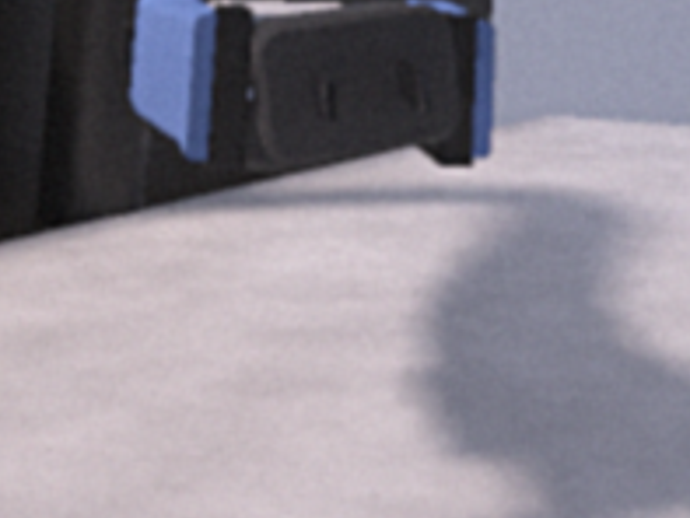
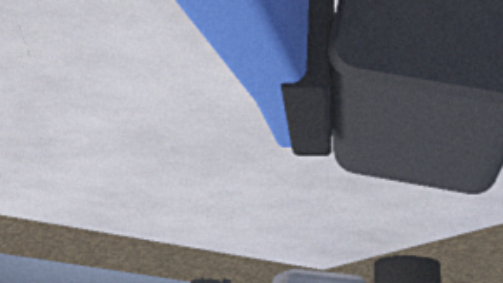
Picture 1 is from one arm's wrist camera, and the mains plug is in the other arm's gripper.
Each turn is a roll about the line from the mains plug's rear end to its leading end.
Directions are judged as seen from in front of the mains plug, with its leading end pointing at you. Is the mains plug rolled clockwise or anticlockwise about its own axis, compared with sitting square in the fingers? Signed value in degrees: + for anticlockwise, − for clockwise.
10

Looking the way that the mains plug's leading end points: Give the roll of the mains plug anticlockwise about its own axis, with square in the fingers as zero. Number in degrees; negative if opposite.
-10
